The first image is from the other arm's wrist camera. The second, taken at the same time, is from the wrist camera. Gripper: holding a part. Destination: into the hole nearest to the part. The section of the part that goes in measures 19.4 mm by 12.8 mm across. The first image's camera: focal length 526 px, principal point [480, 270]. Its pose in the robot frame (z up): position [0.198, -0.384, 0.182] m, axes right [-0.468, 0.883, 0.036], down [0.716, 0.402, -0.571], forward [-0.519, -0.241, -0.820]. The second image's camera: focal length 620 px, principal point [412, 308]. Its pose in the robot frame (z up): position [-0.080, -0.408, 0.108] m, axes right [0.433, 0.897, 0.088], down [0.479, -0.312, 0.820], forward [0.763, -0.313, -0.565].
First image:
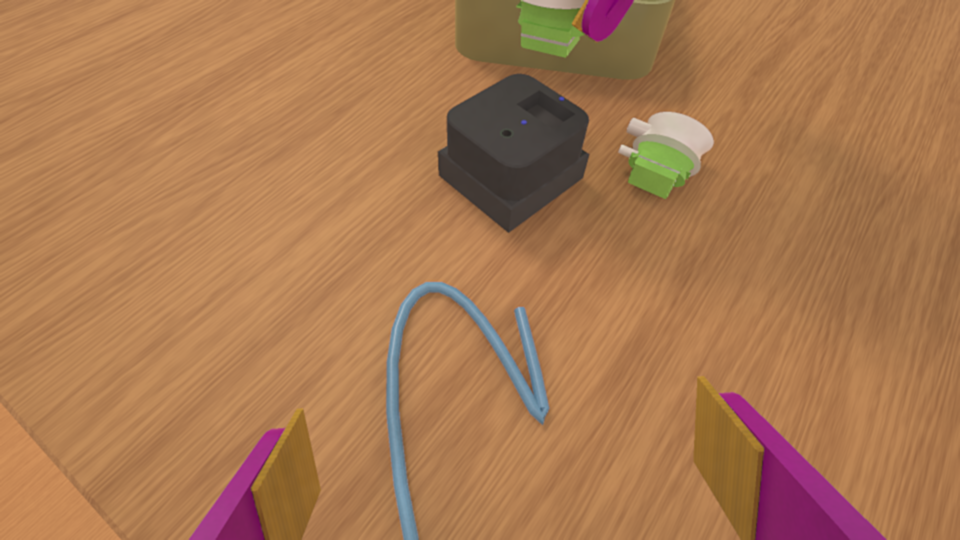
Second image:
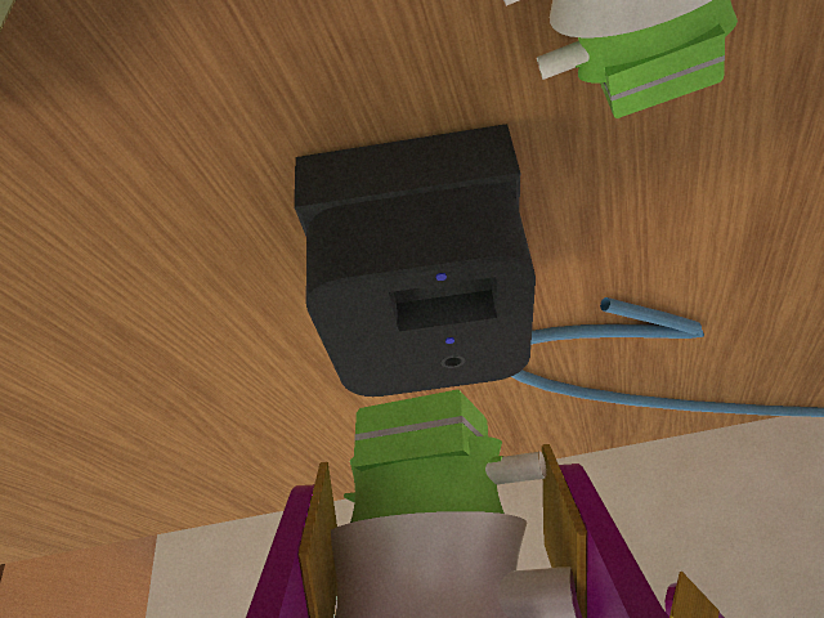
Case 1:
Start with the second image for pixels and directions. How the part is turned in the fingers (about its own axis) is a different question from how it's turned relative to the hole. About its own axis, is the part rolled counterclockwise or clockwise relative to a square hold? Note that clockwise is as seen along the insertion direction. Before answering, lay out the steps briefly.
Across its leading end, its midline runs from [376, 420] to [471, 402]
Square in the fingers, that would run from [370, 412] to [475, 410]
So it's rolled about 22° counterclockwise
=> Counterclockwise
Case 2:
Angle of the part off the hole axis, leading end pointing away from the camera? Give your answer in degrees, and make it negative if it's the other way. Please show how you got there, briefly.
If it were straight, the part would be seen about 65° from end-on
It's seen about 67° from end-on
Its tail end leans 67 - 65 = 2° farther from the camera, so its leading end points closer to the camera
=> -2
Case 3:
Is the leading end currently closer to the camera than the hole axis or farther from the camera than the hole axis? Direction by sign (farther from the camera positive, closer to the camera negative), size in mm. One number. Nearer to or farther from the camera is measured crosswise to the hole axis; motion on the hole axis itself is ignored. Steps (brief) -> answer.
The second image: leading end at [422, 411], hole at [445, 305]
The first image: leading end at [550, 44], hole at [545, 109]
Let g be the gap along the axis, d the offset away from the second image's camera, and s the offset to the right in the second image
s ≈ -6.7 mm
In the second image it looks 17.9 mm out along the axis: 0.83 g + 0.56 d + 0.02 s = 17.9
In the first image it looks 24.3 mm out along the axis: 0.79 g - 0.48 d - 0.38 s = 24.3
Solving: g = 24.8 mm, d = -4.5 mm
=> -4.5
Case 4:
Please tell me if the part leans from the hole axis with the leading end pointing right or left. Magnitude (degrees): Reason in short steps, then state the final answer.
Leading end at [422, 411]
30 mm back along its center line: [424, 598]
If it were straight, that would be at [442, 596]
The difference has a component of 18.6 px left
At about 6.69 px/mm, that's 18.6 / 6.69 = 2.8 mm
Its tail end leans asin(2.8 / 30) = 5° that way, so its leading end points right
=> 5° right
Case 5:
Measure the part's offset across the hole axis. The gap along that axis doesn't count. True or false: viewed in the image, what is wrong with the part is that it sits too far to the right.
False
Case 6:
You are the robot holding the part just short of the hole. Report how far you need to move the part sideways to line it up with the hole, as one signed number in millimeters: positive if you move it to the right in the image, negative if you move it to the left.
+6.7 mm
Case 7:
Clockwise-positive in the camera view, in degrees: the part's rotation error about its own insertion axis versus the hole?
-18°
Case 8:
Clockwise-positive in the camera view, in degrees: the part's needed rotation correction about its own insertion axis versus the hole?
18°
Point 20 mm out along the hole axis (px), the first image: [552, 67]
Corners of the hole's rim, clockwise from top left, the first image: [516, 104], [539, 90], [575, 114], [552, 129]
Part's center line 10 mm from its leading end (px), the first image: [551, 20]
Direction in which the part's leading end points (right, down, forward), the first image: [0.05, 0.61, 0.79]
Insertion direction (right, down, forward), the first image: [-0.04, 0.57, 0.82]
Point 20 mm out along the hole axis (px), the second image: [457, 393]
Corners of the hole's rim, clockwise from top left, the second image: [388, 292], [496, 276], [497, 317], [398, 331]
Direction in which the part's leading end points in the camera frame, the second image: [0.00, -0.85, 0.53]
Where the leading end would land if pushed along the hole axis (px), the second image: [410, 297]
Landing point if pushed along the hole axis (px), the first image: [541, 97]
